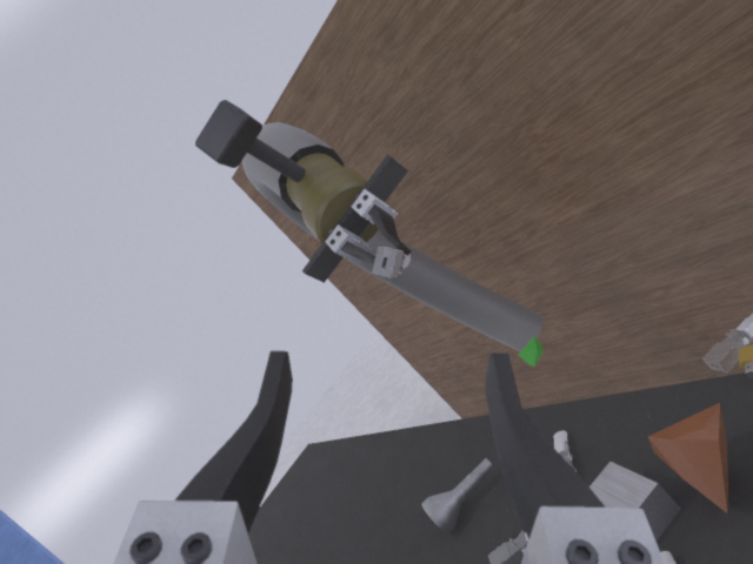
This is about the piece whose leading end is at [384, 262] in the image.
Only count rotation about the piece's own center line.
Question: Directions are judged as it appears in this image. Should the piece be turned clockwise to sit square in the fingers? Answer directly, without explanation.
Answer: Yes
